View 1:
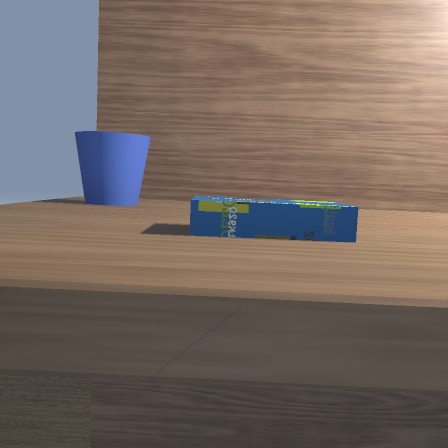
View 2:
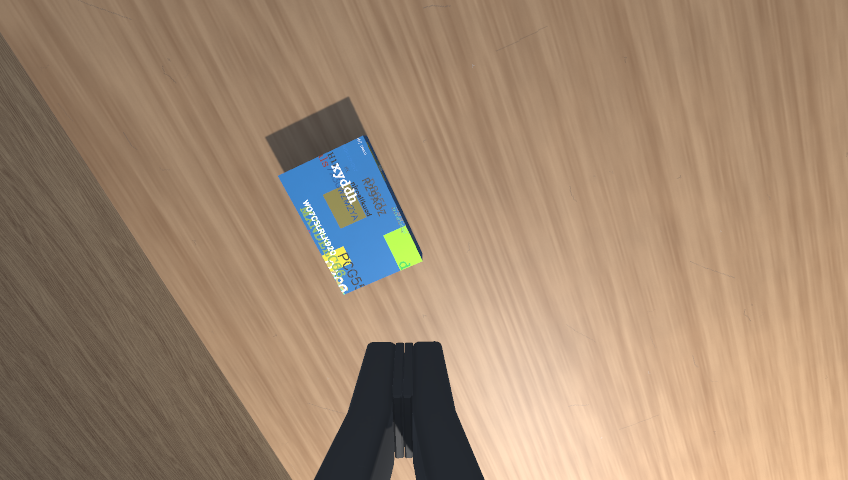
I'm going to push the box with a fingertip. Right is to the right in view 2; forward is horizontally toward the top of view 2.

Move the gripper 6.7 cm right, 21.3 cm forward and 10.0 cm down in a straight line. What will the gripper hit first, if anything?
Nothing
